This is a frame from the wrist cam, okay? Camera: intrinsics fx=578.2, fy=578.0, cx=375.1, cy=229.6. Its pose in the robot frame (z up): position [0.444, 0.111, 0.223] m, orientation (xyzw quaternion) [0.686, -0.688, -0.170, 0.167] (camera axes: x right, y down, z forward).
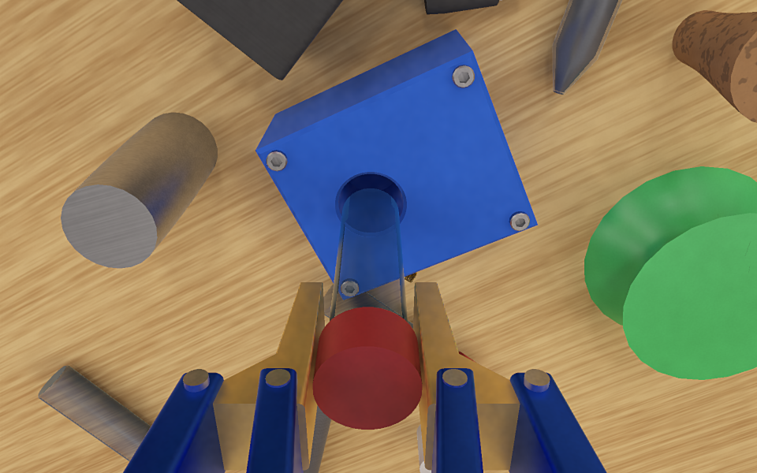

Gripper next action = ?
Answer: It's lined up and straight, so slide it straight in.

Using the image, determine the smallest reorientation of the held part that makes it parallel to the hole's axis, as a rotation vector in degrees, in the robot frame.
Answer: [0, 0, 0]

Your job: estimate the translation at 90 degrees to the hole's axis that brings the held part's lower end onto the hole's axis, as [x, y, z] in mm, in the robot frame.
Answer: [-0.4, -0.1, 0.0]

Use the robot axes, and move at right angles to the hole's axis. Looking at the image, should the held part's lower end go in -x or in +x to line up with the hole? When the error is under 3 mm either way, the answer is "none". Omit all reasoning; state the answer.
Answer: none

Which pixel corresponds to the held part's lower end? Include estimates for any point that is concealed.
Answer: (370, 213)

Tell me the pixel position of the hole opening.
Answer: (370, 205)

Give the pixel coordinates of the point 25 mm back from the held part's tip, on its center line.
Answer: (369, 250)

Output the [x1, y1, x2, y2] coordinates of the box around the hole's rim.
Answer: [338, 175, 403, 234]

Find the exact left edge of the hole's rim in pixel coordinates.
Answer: (338, 204)

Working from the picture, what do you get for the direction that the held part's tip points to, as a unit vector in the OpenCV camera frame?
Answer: [0.00, -0.46, 0.89]

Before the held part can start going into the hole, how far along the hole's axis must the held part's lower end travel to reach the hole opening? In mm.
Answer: 7 mm

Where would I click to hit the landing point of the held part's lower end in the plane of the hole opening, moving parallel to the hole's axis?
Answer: (370, 204)

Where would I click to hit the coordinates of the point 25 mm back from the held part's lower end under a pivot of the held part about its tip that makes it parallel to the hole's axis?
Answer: (369, 250)
